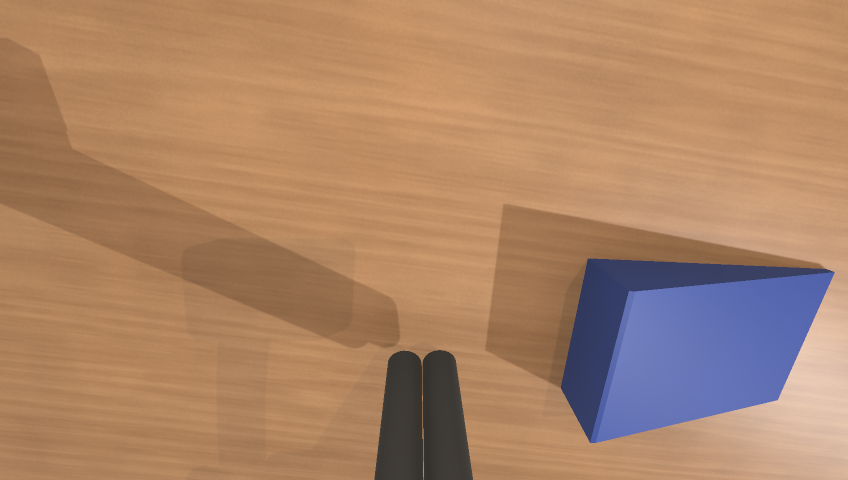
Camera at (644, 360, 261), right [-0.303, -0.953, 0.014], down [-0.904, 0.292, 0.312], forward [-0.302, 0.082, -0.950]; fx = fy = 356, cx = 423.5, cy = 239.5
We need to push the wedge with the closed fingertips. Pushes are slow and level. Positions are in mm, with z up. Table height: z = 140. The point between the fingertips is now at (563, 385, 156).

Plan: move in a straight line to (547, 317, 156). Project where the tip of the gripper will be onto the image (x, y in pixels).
(620, 359)

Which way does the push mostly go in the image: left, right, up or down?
right

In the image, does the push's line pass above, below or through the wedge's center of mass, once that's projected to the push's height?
Through it

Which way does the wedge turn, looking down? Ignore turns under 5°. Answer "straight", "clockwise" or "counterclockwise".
straight
